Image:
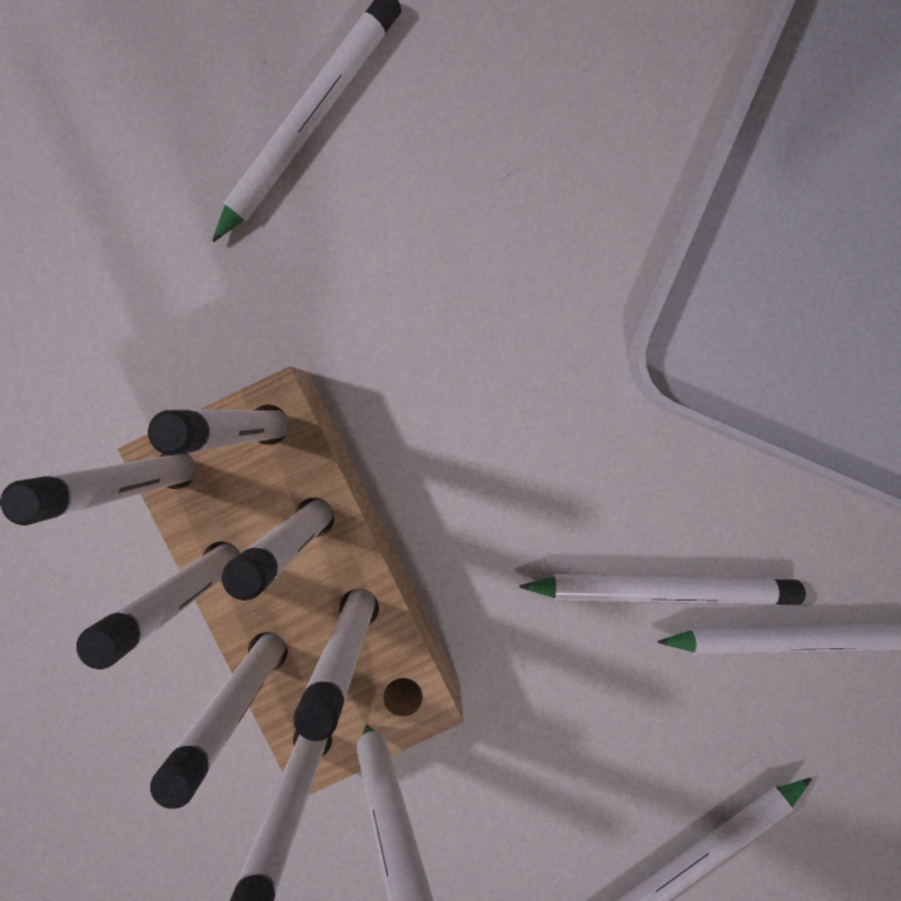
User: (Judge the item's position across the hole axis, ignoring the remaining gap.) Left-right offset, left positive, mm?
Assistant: 10.4 mm
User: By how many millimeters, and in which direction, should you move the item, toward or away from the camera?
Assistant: 11.5 mm toward the camera
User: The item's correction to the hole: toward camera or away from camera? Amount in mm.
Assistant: Toward camera, 11.5 mm.
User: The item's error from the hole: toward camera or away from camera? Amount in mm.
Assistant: Away from camera, 11.5 mm.
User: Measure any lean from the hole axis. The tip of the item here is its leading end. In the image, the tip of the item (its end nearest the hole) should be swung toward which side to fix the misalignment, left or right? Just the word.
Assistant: right
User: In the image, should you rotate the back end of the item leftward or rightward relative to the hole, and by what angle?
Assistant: Leftward, 13°
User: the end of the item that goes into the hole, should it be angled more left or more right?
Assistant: right
